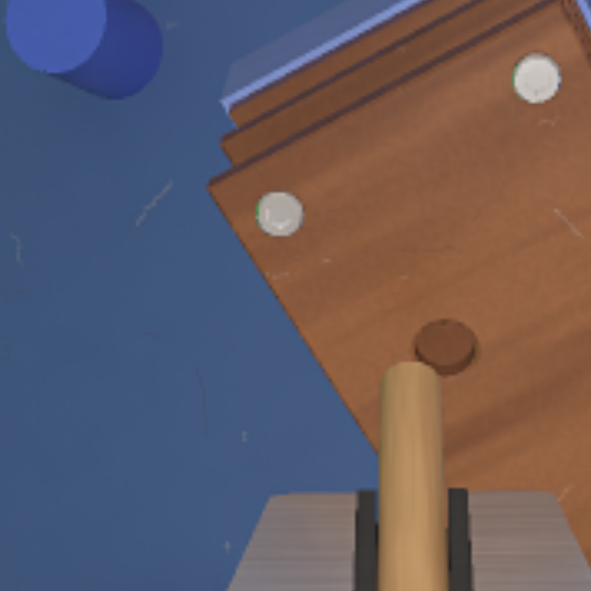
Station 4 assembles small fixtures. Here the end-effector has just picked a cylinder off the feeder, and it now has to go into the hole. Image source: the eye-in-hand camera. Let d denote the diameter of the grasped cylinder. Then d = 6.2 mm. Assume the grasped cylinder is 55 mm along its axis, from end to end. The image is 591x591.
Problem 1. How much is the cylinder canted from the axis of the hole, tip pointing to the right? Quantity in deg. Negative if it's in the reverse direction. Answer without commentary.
0

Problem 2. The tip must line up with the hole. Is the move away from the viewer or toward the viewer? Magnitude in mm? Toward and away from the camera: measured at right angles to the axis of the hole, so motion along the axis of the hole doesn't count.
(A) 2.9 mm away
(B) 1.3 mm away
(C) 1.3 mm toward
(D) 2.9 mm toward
B

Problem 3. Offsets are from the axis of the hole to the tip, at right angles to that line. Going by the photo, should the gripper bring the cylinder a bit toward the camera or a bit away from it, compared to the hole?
A bit away from the camera, 1.3 mm.

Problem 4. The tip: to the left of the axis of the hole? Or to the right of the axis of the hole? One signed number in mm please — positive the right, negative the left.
-3.6

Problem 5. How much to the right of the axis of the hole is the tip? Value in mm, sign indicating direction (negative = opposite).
-3.6

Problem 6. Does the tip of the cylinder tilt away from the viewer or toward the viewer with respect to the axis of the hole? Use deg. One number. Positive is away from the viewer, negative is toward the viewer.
-3

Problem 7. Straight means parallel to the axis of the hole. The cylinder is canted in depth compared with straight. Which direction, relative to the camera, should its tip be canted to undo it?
Away from the camera

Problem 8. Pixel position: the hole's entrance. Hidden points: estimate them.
[445, 351]

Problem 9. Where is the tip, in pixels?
[410, 388]

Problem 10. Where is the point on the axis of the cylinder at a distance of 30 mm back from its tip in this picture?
[413, 557]

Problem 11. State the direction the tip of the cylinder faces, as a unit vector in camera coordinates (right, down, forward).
[-0.03, -0.54, 0.84]

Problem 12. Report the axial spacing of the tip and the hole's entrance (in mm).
11.4 mm

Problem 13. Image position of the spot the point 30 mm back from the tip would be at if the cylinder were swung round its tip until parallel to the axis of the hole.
[410, 542]

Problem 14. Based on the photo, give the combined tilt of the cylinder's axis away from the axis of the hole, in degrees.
3 degrees
